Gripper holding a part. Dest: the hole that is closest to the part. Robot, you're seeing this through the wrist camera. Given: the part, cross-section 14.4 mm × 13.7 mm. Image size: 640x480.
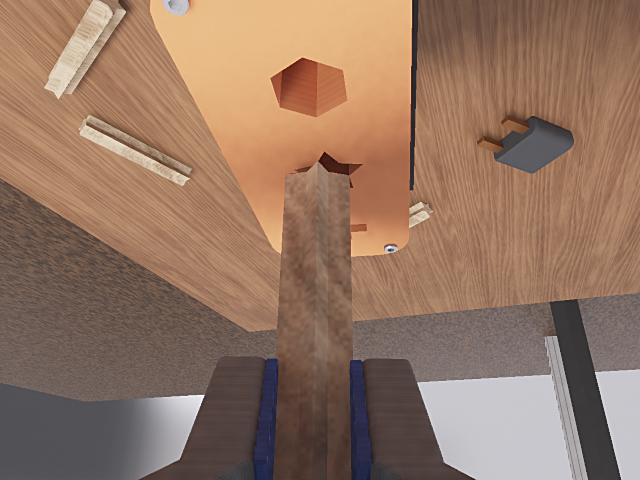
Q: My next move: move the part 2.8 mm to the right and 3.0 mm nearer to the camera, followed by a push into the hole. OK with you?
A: Not yet. That move goes the wrong way. Twist the part 10° anticlockwise, as seen from its back end. Move the part 2.8 mm to the right and 3.0 mm further from the camera. Then slide it straight in.

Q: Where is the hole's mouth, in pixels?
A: (329, 173)

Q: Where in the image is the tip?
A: (317, 178)

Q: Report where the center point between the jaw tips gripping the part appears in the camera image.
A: (313, 387)

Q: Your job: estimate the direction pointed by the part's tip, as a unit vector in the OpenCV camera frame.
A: [0.01, -0.89, 0.46]

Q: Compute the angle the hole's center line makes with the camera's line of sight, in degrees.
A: 55°

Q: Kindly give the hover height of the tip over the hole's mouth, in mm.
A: 3.6 mm

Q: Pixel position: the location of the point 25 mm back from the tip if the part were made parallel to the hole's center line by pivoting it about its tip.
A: (315, 279)

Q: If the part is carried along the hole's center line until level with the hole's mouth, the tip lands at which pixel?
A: (317, 166)
